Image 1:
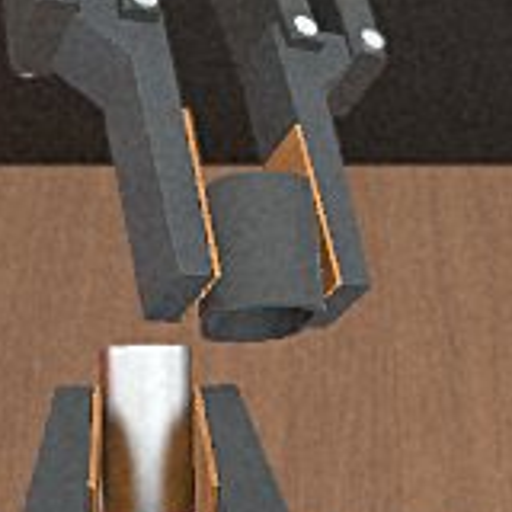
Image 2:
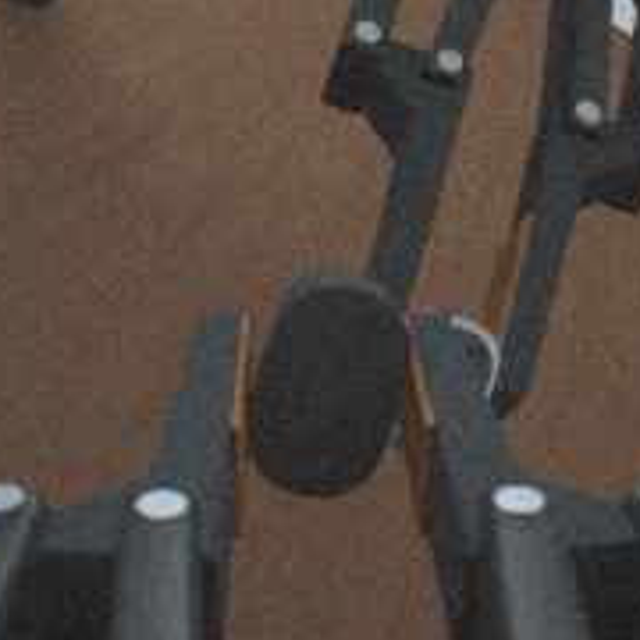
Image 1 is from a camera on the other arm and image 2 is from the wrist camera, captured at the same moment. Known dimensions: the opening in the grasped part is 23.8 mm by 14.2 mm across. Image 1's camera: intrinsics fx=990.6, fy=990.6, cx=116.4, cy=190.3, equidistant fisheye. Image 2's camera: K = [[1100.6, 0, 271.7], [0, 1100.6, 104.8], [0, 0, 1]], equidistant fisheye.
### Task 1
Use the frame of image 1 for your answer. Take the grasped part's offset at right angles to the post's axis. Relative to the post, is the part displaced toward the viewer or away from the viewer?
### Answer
Away from the viewer
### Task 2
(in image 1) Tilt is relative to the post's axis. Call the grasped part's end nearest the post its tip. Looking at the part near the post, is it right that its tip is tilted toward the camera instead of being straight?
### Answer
Yes
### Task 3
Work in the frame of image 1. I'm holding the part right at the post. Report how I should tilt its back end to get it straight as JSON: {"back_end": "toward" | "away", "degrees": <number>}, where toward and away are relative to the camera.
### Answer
{"back_end": "toward", "degrees": 7}
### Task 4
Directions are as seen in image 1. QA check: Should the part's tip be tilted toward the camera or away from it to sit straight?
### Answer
The tip should be tilted 7° away from the camera.
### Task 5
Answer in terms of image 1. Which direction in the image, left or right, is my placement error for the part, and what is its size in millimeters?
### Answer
Right, 18 mm
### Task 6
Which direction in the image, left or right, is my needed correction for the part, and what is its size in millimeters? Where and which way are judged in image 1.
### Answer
Left, 18 mm
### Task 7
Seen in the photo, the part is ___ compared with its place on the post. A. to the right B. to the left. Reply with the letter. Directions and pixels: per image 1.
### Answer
A
